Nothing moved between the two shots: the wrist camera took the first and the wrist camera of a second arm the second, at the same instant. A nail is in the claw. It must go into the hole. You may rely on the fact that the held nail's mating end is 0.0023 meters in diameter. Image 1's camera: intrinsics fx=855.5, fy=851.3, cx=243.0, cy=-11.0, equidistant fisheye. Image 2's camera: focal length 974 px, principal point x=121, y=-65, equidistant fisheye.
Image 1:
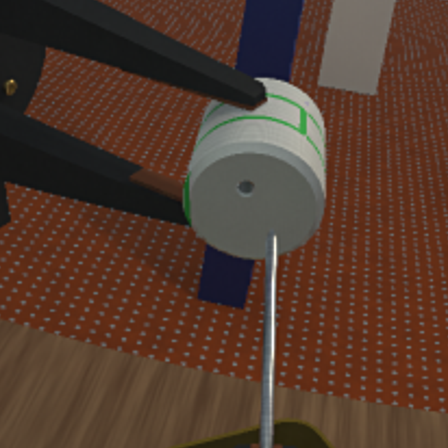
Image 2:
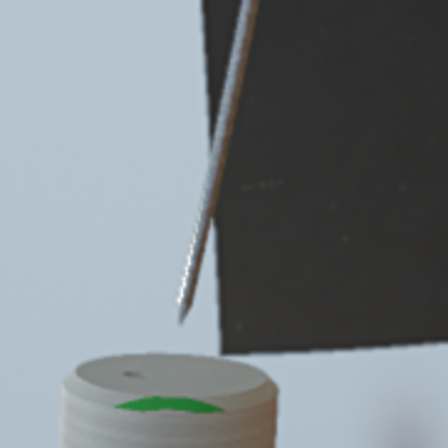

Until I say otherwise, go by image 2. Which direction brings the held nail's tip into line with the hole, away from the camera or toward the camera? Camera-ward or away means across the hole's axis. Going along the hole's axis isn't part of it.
toward
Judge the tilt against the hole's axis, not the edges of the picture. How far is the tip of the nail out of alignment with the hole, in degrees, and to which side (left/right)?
11 degrees, left
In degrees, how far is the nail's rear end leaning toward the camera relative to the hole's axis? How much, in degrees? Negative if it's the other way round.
-2
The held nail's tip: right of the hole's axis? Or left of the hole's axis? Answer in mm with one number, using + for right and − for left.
5.7
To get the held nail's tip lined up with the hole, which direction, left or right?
left
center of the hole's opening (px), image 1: x=245, y=188
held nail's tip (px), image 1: x=271, y=228
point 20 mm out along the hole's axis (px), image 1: x=236, y=243
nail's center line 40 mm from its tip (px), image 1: x=267, y=387
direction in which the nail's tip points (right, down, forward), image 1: [0.04, -0.49, 0.87]
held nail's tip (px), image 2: x=179, y=325
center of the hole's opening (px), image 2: x=137, y=374
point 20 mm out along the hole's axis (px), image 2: x=142, y=236
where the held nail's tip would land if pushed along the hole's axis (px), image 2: x=177, y=366
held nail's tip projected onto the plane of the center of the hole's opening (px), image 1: x=273, y=211
